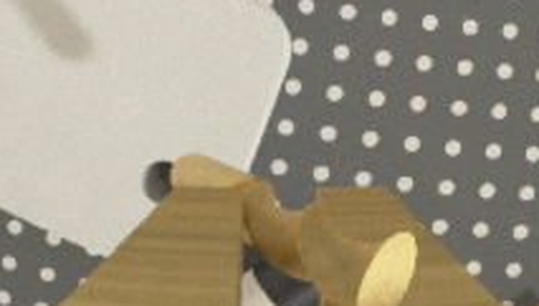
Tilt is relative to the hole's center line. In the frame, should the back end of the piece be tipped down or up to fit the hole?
down

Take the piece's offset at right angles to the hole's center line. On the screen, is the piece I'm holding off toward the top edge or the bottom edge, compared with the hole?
top

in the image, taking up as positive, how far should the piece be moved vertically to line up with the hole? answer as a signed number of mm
-5.4 mm

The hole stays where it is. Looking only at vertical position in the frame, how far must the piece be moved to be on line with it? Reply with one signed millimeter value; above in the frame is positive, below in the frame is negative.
-5.4 mm

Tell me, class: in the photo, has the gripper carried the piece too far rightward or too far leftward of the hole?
It has carried it too far rightward.

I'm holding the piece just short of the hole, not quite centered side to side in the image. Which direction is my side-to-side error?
Rightward.

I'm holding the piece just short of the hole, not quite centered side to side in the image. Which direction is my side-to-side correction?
Leftward.

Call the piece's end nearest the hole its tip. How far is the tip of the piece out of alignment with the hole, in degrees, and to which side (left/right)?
17 degrees, left

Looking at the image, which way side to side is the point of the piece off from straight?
Left

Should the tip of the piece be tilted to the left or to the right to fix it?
The tip should be tilted to the right.
